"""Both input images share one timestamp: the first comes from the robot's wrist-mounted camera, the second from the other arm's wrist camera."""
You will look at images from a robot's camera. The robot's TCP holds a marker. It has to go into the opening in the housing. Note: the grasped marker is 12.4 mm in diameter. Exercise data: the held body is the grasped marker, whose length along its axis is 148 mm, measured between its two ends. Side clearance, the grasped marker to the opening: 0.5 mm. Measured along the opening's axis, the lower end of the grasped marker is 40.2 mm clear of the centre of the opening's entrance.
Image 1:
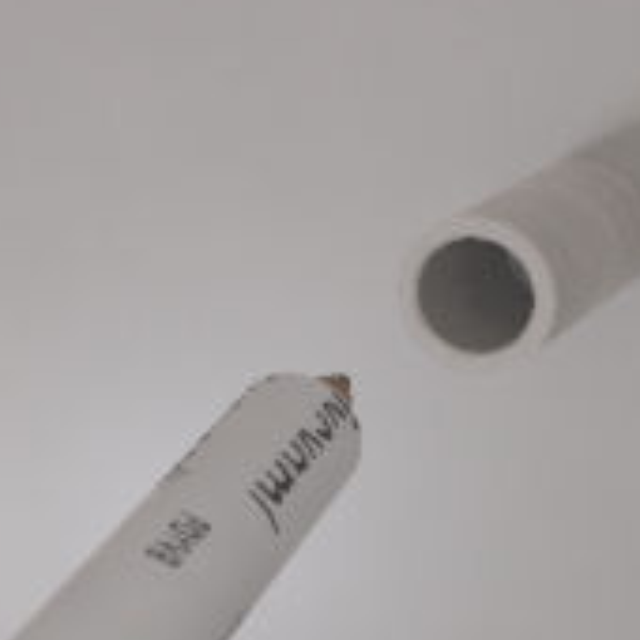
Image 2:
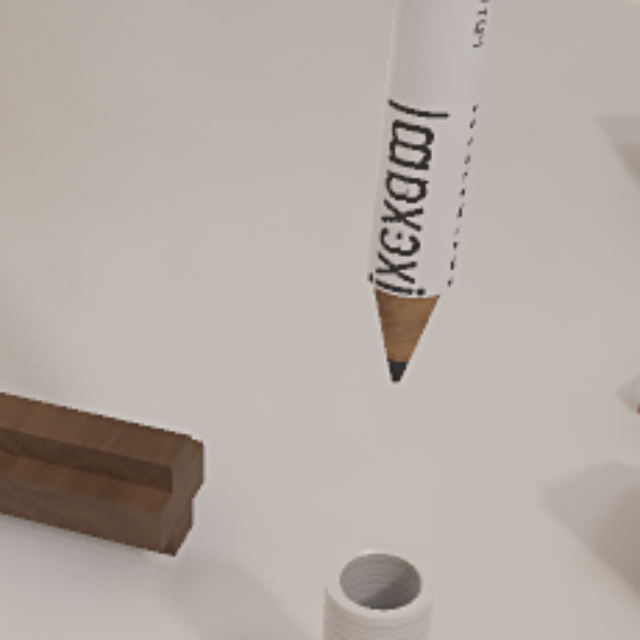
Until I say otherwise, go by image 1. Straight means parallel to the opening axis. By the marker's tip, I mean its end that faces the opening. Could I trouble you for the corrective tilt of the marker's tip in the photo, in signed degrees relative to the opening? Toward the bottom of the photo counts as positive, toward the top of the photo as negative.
+3°

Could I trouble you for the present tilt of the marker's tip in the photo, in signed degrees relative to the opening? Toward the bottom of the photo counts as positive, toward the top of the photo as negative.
-3°

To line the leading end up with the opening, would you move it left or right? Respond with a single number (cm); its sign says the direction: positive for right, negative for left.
-0.02

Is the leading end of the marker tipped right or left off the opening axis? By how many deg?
7° left

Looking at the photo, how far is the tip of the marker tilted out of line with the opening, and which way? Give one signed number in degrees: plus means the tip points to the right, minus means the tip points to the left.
-7°

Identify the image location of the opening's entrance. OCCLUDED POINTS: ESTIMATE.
(473, 296)

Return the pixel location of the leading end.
(343, 380)

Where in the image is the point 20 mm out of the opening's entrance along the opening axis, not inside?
(412, 335)

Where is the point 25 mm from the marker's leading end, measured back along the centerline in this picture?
(270, 466)

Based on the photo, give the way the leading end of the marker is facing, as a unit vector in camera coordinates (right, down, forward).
[0.46, -0.27, 0.85]

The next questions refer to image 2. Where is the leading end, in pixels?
(395, 380)

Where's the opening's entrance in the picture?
(380, 579)

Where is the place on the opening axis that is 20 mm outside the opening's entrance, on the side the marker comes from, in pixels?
(387, 485)

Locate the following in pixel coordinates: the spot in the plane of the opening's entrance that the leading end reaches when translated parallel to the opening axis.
(380, 577)

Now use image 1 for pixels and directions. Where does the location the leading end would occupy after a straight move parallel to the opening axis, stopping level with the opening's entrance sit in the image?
(475, 296)

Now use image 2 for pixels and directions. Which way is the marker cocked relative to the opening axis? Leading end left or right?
left
